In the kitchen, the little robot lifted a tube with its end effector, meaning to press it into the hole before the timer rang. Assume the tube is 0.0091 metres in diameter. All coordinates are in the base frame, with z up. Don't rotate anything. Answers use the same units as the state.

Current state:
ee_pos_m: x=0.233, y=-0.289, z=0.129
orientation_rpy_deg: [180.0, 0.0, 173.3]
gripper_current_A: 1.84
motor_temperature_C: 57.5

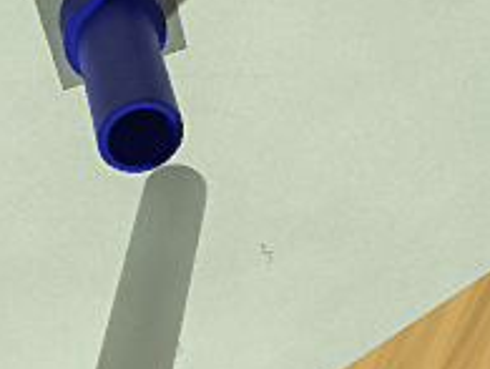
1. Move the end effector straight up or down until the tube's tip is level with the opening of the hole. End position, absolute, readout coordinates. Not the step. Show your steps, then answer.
Now at x=0.233, y=-0.289, z=0.129
Move by x=0.000, y=0.000, z=-0.004
x: 0.233 + 0.000 = 0.233
y: -0.289 + 0.000 = -0.289
z: 0.129 - 0.004 = 0.125
So: x=0.233, y=-0.289, z=0.125
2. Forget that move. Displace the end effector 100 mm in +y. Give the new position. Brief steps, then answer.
Now at x=0.233, y=-0.289, z=0.129
Move by x=0.000, y=0.100, z=0.000
x: 0.233 + 0.000 = 0.233
y: -0.289 + 0.100 = -0.189
z: 0.129 + 0.000 = 0.129
So: x=0.233, y=-0.189, z=0.129
